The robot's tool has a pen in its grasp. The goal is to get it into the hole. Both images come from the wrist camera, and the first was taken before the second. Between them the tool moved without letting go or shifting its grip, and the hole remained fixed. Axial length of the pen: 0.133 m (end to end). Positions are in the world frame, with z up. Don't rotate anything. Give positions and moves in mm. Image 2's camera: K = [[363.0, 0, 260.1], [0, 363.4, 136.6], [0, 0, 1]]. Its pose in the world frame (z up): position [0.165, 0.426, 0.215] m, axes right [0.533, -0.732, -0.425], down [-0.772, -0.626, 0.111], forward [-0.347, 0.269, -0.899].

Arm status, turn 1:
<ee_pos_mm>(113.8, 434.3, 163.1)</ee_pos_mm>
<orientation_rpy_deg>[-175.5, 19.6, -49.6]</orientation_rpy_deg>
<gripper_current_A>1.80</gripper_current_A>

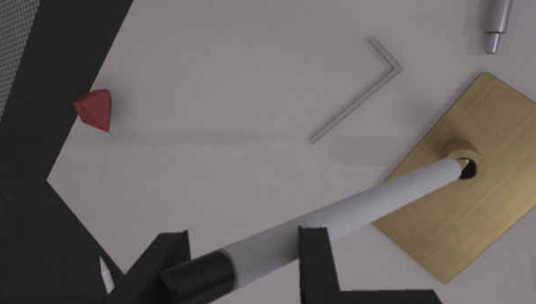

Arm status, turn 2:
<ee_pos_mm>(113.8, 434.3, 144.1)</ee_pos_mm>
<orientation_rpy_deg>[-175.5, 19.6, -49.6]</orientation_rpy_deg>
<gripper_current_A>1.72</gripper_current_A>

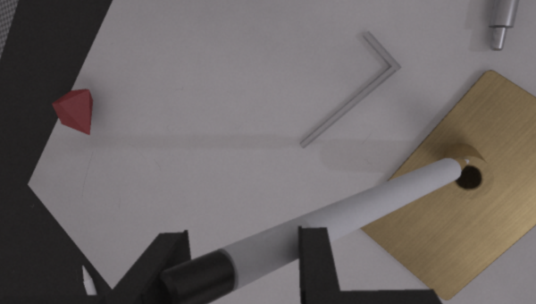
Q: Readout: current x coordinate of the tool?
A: 113.8 mm
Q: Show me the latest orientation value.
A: [-175.5, 19.6, -49.6]
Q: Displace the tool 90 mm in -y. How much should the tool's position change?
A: (0.0, -90.0, 0.0)
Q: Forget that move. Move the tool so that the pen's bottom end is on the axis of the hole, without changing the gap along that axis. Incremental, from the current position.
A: (-5.6, -4.8, 0.0)
